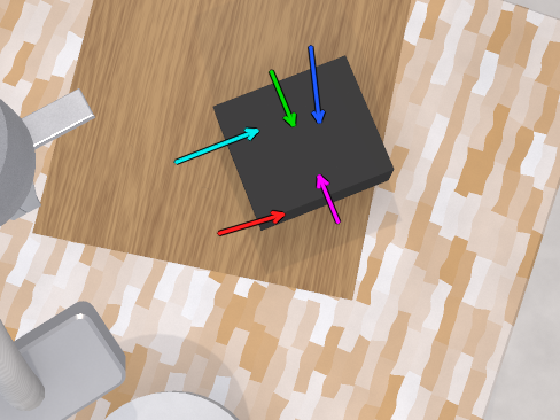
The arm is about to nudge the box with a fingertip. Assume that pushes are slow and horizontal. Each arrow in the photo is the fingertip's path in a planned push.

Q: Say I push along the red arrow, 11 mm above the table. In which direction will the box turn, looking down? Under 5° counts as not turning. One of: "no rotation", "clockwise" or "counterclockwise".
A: counterclockwise

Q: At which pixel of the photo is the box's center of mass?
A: (302, 144)

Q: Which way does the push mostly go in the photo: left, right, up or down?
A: right
